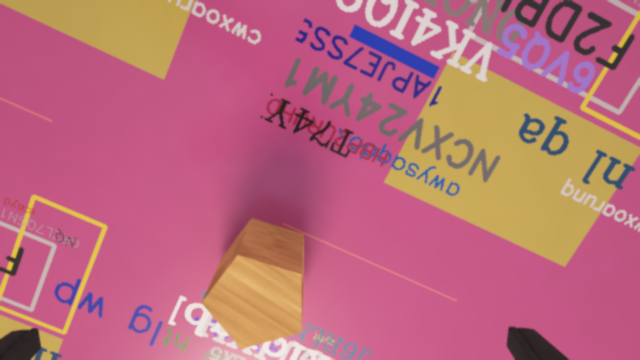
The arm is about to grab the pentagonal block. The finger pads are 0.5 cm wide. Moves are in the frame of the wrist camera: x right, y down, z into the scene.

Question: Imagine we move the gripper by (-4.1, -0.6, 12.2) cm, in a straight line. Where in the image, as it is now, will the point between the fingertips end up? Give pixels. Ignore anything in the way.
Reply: (211, 243)

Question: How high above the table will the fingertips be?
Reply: -3.1 cm

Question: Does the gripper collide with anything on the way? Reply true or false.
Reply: true
